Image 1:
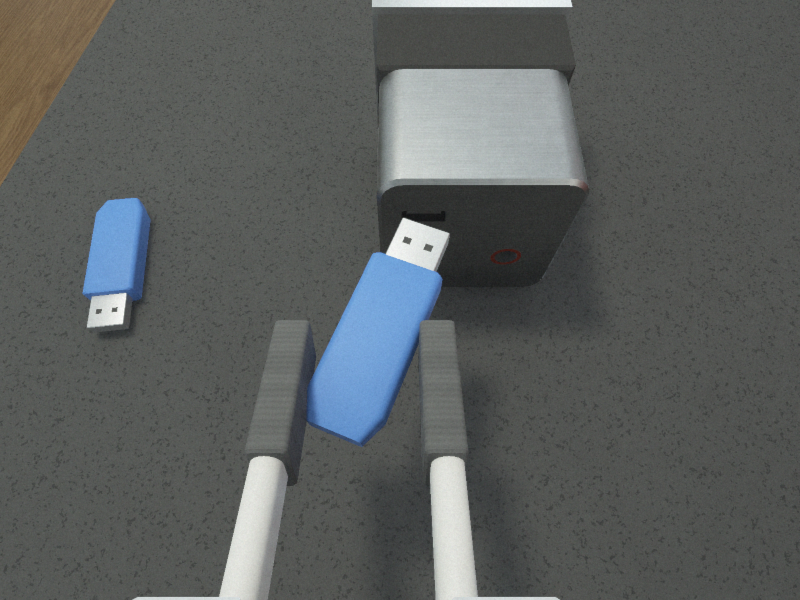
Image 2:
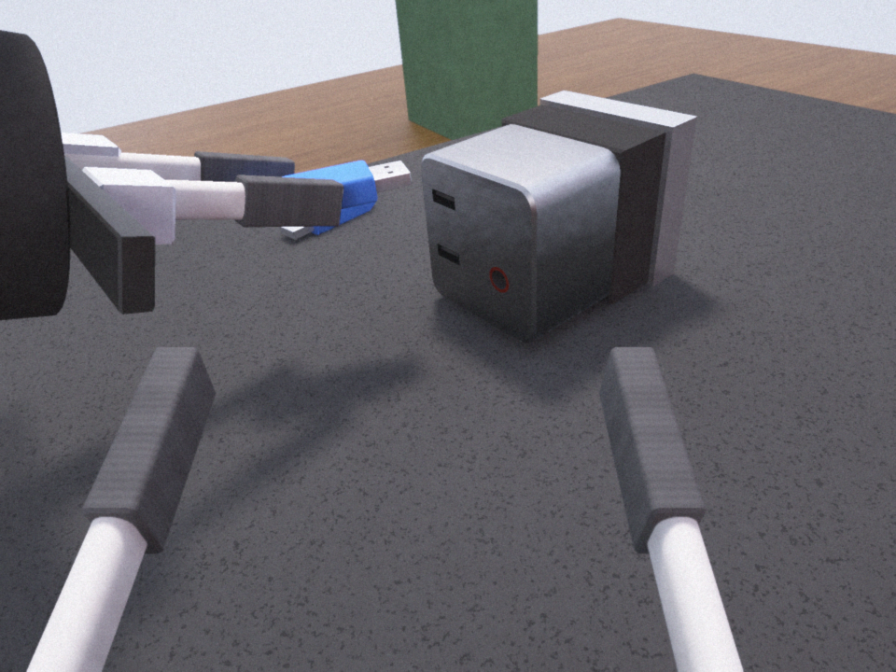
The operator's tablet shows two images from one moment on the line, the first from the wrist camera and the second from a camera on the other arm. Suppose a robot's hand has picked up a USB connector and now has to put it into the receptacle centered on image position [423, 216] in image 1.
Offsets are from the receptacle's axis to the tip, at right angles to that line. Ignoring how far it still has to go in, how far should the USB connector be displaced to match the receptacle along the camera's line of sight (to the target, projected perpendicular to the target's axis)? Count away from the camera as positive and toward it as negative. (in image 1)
+13.9 mm
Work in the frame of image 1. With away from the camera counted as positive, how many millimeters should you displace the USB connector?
13.9 mm
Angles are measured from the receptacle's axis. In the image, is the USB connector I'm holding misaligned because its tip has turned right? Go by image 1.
Yes
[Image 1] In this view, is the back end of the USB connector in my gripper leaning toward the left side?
Yes
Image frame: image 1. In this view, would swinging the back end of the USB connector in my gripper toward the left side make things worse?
Yes
